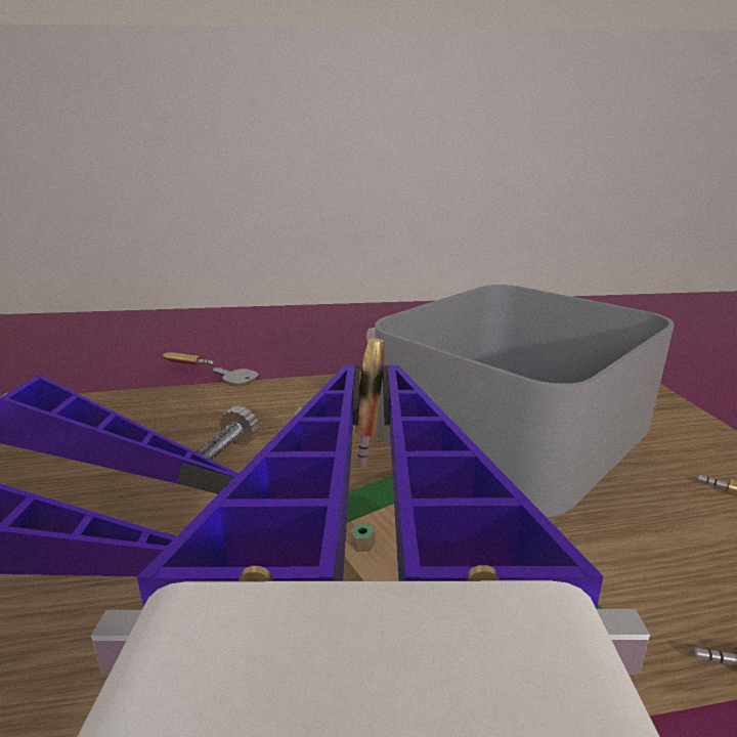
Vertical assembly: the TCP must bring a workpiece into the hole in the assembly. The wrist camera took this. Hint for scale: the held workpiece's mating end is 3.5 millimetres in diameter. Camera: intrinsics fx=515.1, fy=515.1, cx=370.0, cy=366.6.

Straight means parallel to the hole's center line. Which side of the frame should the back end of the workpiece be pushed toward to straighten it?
Left
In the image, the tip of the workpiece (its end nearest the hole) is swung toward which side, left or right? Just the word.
left
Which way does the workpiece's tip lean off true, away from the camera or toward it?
Toward
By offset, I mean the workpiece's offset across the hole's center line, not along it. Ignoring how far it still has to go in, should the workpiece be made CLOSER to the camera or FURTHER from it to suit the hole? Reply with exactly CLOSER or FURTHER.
CLOSER
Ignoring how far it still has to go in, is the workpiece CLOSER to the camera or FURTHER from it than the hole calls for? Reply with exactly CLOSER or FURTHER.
FURTHER
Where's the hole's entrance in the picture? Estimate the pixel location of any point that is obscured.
(362, 530)
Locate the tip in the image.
(361, 466)
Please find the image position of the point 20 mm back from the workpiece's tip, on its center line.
(367, 416)
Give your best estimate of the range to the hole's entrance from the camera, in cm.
21.4 cm
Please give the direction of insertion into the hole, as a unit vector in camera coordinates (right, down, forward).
[0.01, 0.92, 0.40]
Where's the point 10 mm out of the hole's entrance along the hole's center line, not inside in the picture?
(362, 510)
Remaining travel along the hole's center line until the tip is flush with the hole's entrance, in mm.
29 mm
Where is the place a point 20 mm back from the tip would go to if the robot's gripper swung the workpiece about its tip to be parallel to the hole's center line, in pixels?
(360, 419)
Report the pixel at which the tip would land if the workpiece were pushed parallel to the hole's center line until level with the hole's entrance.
(362, 527)
